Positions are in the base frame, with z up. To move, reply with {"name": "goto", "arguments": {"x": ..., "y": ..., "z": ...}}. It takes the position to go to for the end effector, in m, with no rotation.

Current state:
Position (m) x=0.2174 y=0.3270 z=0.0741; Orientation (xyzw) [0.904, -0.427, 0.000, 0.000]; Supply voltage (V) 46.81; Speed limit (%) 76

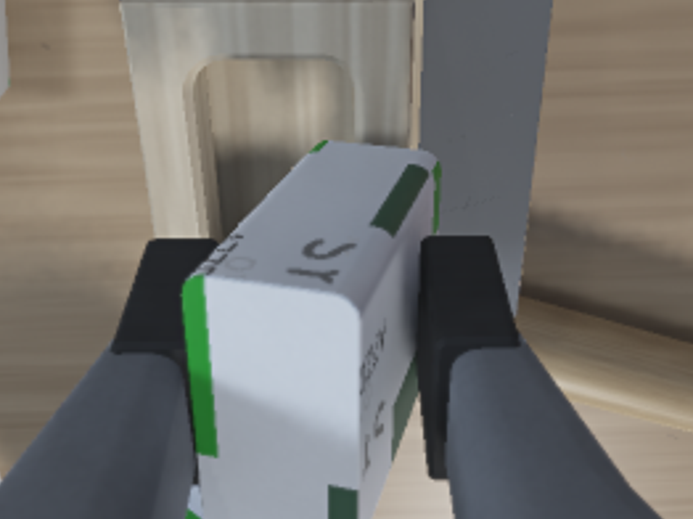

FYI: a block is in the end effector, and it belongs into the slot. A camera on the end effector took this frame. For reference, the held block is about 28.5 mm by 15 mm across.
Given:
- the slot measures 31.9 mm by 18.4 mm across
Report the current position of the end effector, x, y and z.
x=0.2174 y=0.3270 z=0.0741
